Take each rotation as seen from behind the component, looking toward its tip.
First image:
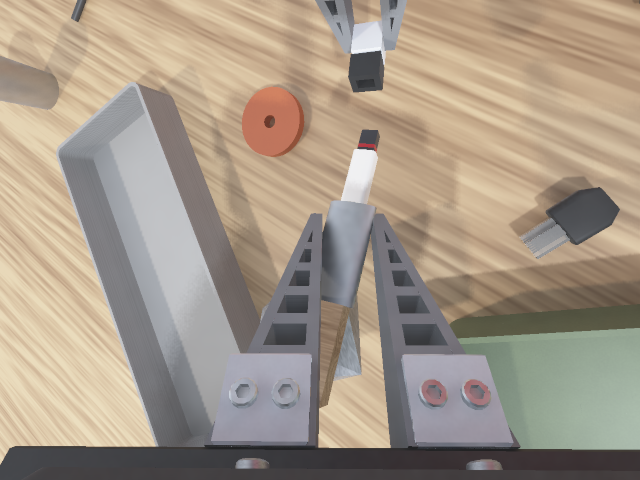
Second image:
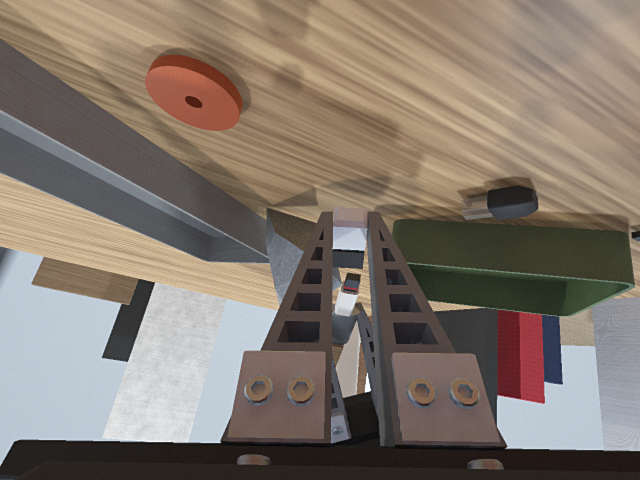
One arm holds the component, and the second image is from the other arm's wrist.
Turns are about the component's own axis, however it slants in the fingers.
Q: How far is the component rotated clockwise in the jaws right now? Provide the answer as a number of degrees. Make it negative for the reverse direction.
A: -18
